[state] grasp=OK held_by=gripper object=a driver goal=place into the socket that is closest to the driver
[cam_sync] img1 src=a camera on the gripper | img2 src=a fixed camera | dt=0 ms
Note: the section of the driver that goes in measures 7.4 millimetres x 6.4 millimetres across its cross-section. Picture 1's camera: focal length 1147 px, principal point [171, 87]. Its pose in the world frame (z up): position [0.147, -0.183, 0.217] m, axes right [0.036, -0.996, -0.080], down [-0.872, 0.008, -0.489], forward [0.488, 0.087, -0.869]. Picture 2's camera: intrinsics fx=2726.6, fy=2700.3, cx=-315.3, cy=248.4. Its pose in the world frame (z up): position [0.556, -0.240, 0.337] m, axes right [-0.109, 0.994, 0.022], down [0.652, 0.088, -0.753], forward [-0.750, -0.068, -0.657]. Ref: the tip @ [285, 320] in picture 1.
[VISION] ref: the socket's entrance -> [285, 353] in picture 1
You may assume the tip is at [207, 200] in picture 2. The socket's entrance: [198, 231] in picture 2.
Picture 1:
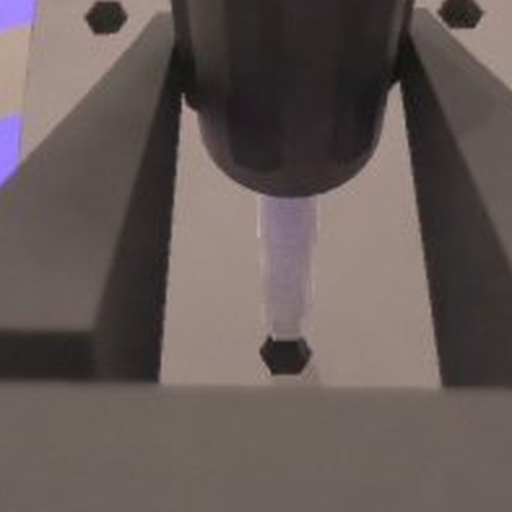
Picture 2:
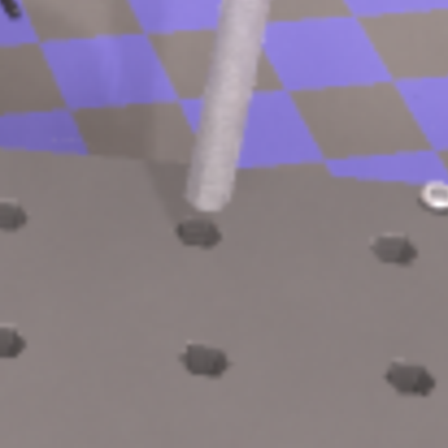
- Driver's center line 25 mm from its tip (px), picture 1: [286, 261]
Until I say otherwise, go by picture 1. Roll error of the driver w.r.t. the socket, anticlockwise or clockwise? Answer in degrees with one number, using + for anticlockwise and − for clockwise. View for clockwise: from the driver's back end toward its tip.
0.0
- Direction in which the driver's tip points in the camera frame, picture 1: [0.08, 0.49, 0.87]
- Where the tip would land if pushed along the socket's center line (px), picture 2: [199, 241]
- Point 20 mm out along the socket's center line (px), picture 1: [286, 313]
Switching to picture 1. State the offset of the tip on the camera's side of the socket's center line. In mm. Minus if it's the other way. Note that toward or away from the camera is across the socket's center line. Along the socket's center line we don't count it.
-2.5
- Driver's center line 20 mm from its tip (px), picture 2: [225, 105]
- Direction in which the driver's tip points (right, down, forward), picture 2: [-0.02, 0.75, 0.66]
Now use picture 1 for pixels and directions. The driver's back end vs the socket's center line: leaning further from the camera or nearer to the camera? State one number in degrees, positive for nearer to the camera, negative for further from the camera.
0.0
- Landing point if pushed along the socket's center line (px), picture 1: [285, 338]
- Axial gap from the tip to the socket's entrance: 9.1 mm
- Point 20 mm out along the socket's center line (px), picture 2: [216, 140]
